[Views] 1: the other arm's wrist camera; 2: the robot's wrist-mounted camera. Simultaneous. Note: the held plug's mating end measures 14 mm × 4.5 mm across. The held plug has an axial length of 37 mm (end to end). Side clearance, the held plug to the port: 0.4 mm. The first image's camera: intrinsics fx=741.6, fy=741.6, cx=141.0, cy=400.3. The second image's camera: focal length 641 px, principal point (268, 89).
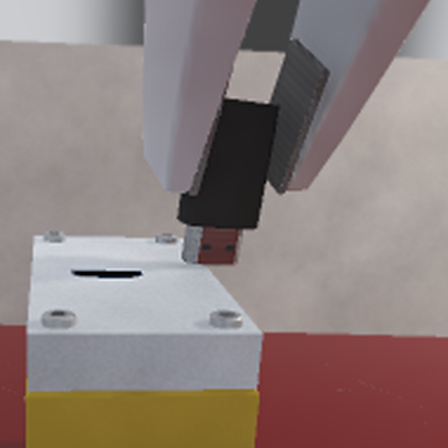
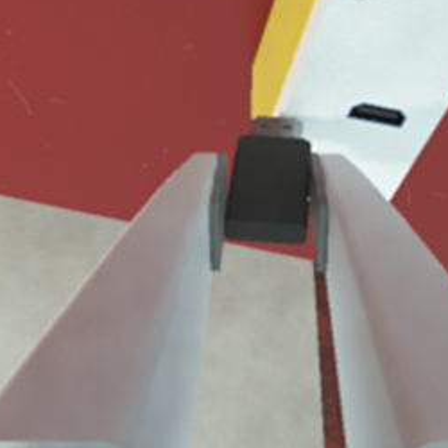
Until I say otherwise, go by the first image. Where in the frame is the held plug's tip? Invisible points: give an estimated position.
(211, 263)

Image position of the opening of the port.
(107, 274)

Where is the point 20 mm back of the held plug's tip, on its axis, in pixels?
(225, 177)

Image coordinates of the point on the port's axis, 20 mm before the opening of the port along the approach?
(109, 182)

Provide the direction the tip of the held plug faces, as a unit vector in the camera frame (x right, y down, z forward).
[-0.13, 0.91, 0.39]

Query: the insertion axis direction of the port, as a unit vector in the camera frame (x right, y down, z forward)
[-0.04, 0.92, 0.40]

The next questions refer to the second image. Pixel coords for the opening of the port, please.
(378, 114)

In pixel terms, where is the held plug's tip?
(277, 122)

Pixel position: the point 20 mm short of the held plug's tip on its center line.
(271, 177)

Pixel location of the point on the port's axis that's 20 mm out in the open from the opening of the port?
(388, 171)

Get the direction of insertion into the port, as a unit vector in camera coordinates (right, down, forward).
[0.00, -0.67, 0.75]

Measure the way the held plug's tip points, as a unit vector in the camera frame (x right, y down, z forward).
[0.08, -0.64, 0.76]

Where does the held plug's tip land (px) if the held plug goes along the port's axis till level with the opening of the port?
(277, 120)

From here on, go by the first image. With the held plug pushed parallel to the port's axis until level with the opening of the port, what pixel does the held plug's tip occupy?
(210, 266)

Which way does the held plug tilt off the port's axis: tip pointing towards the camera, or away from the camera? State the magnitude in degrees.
1 degree towards

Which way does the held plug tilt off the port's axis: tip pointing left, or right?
Left

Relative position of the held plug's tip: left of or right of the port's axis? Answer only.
Right

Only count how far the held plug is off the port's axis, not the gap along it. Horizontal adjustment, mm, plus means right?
-24.0 mm

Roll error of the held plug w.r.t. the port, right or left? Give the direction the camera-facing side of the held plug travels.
Right

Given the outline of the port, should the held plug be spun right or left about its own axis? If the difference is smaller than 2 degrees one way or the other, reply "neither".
Left

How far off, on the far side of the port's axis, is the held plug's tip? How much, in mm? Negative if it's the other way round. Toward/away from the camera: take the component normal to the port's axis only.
12.9

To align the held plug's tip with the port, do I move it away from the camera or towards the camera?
Towards
